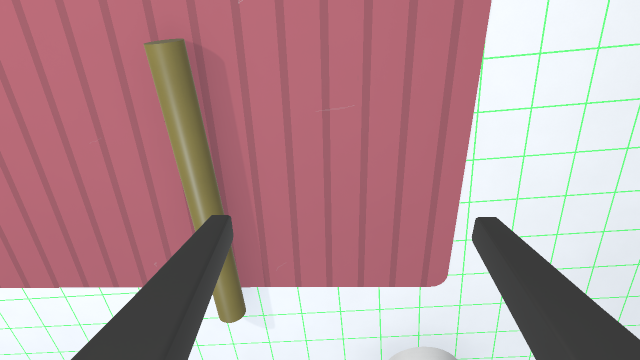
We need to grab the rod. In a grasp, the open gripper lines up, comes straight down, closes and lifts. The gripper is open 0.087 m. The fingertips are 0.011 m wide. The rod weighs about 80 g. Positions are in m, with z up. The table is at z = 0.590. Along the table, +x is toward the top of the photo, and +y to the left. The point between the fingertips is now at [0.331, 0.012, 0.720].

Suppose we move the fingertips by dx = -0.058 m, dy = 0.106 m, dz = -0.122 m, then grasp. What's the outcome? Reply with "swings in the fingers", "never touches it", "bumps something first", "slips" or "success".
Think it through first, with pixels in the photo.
Open fingertips: [133, 196] and [253, 197]
Their height above the table: 0.008 m
Way in: clear.
The fingers overlap it by 0.014 m from their tips.
Width at the pads: 0.023 m
Once gripped, the pads press on it head-on.
Weight: about 80 g
Center of mass: [204, 201], 0.002 m horizontally from the middle of where it's gripped
The pads can hold that.
Answer: success
